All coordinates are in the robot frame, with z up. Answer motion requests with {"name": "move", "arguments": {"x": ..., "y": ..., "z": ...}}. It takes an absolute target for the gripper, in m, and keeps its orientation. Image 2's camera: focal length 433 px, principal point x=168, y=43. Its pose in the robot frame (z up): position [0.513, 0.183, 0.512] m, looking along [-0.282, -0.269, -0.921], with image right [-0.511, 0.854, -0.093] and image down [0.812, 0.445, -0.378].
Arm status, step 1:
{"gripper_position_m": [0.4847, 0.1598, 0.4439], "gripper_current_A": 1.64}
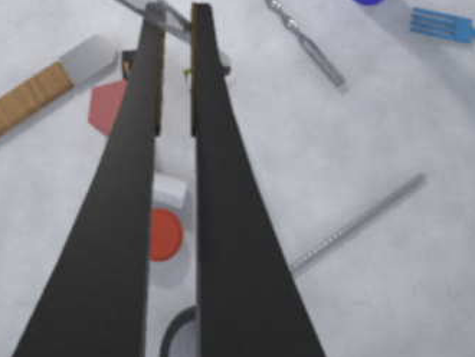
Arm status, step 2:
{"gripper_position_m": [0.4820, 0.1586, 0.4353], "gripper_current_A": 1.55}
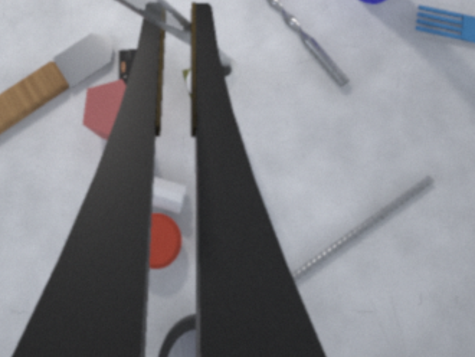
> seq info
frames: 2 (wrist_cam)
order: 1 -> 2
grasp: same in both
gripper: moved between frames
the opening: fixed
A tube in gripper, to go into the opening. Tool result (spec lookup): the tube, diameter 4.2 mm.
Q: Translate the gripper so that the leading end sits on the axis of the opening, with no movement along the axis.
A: {"name": "move", "arguments": {"x": 0.4849, "y": 0.1598, "z": 0.4345}}
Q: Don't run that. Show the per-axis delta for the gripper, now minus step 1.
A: [-0.0027, -0.0012, -0.0086]
